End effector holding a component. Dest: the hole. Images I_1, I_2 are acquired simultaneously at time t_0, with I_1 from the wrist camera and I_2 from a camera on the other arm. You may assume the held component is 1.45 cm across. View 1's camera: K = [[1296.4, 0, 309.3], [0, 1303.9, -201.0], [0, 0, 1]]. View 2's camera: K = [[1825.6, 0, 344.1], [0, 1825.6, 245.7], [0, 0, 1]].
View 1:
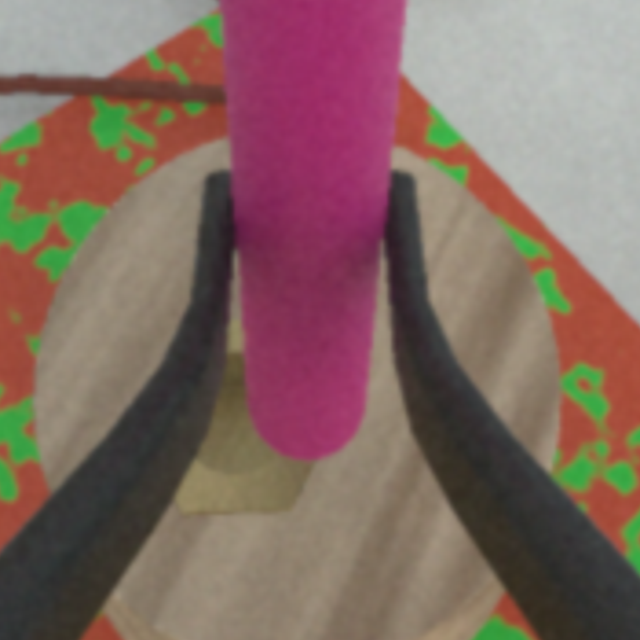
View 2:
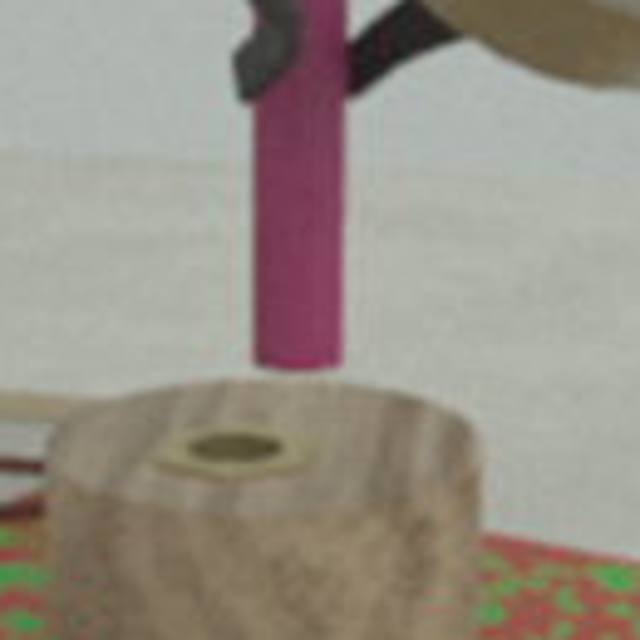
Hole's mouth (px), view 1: [236, 410]
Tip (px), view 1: [306, 396]
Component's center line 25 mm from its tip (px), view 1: [308, 307]
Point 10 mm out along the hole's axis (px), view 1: [233, 381]
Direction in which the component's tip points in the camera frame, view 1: [-0.01, 0.71, 0.71]
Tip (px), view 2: [297, 362]
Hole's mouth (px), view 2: [234, 448]
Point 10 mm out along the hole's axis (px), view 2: [234, 386]
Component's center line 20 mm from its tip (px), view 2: [298, 235]
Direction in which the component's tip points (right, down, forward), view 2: [-0.01, 0.98, 0.20]
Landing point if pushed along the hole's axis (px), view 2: [297, 447]
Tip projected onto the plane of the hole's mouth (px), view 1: [307, 437]
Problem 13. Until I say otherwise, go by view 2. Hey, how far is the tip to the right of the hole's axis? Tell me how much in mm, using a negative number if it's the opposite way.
+9.8
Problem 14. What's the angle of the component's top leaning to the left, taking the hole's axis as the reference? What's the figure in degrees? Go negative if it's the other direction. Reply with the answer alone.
0
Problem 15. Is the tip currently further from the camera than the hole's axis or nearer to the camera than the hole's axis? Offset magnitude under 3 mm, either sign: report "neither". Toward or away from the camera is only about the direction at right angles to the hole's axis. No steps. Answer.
neither
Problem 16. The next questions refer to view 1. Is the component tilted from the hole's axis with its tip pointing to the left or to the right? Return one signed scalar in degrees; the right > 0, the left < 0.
0
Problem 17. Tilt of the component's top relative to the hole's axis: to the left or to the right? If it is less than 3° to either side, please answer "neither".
neither
